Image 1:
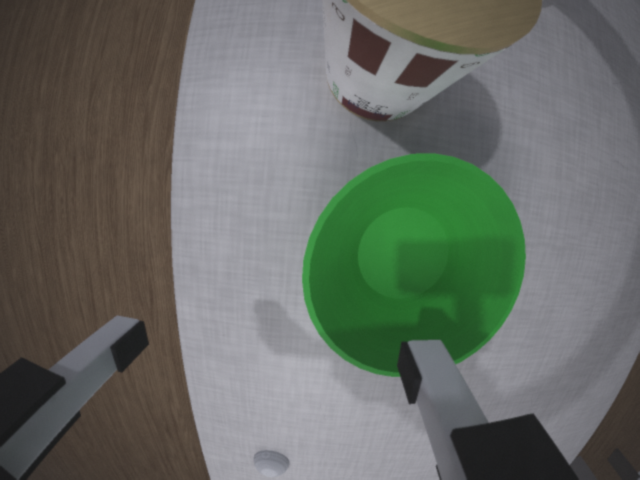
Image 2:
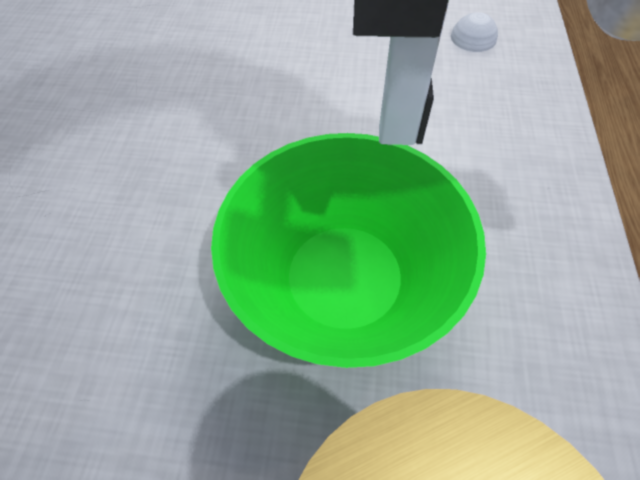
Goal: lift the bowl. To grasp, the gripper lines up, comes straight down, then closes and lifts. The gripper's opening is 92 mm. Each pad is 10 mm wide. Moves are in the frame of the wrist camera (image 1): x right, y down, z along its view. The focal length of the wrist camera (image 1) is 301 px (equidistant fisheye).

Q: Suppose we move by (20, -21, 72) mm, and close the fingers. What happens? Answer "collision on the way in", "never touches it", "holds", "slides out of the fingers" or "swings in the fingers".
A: swings in the fingers
